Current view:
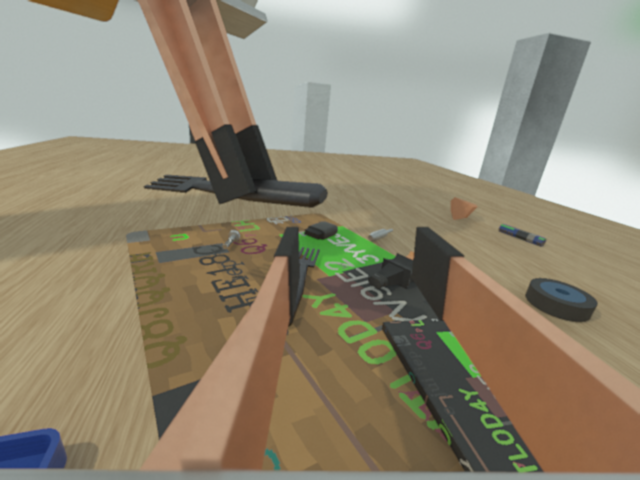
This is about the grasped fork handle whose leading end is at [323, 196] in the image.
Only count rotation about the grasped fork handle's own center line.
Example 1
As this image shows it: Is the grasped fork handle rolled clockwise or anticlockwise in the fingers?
anticlockwise
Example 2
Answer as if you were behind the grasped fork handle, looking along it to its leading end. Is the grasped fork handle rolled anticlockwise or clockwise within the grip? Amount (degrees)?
clockwise, 16°
